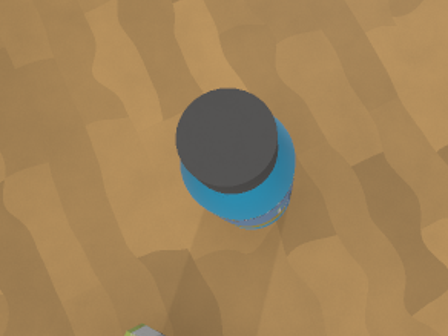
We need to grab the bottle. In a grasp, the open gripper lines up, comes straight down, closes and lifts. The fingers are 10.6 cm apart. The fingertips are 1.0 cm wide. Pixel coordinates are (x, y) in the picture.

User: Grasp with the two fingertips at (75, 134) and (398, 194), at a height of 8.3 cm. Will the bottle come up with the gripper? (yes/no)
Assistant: yes
